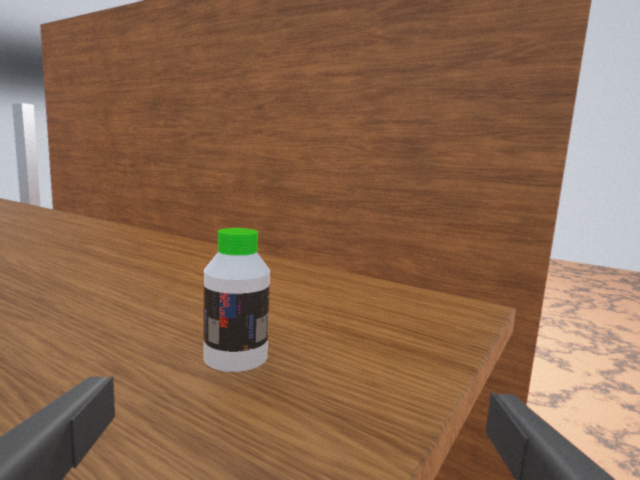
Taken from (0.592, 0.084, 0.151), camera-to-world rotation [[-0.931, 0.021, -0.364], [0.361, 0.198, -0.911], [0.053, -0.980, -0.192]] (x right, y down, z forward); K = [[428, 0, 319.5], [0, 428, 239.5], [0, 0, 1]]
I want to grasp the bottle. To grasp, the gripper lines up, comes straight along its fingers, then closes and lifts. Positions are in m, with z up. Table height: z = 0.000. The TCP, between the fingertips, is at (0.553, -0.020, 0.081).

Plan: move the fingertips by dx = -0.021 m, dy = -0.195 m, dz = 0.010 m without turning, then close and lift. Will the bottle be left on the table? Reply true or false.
false
